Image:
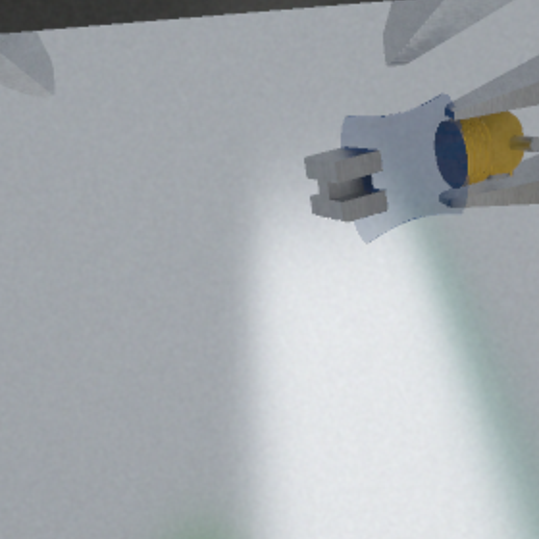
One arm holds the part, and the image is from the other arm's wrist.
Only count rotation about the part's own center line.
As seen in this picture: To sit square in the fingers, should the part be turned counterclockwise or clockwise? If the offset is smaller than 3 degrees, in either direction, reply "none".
clockwise
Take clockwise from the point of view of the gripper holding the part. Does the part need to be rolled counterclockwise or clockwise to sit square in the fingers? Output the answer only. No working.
counterclockwise
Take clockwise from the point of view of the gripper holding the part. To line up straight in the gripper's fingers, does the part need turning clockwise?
no
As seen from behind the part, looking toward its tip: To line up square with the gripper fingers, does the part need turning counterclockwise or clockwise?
counterclockwise
